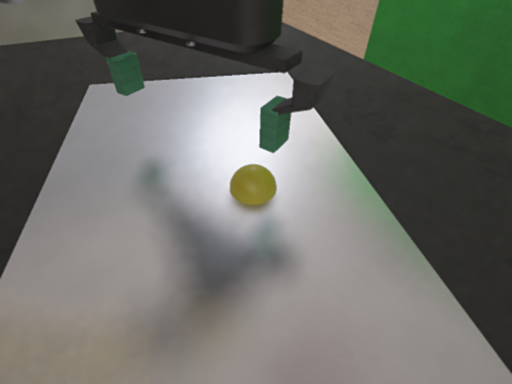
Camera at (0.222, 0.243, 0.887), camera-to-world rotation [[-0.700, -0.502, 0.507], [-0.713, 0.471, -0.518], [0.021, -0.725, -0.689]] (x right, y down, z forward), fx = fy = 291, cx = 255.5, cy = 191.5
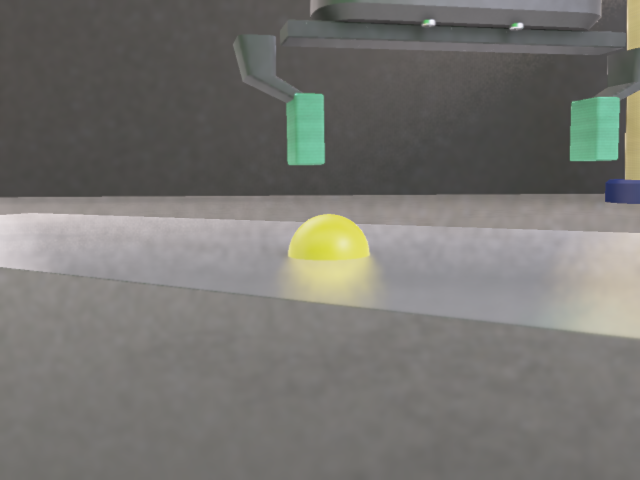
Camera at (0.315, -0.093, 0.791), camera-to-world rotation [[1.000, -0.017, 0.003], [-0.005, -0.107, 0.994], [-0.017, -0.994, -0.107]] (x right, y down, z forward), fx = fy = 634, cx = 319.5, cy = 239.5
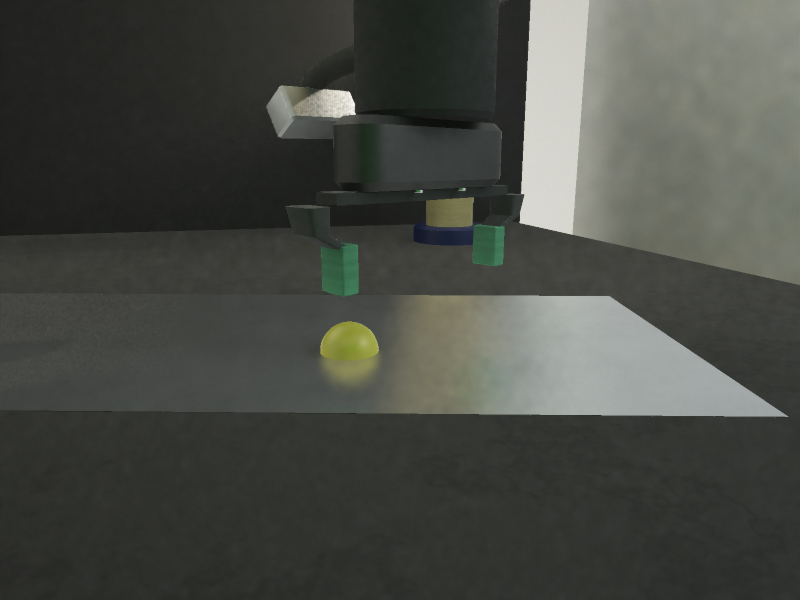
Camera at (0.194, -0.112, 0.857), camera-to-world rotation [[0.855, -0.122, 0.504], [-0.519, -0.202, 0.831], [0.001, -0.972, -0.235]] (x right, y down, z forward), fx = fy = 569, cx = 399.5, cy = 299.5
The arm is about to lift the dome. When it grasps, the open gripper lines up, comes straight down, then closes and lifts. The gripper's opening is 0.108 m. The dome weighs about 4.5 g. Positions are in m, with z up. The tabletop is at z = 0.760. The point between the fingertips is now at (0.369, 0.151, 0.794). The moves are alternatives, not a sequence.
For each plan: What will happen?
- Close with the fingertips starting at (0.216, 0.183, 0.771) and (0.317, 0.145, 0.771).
A finger hits the dome on the way in.
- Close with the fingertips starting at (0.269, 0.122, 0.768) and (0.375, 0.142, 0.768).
It slips out of the fingers as they lift.
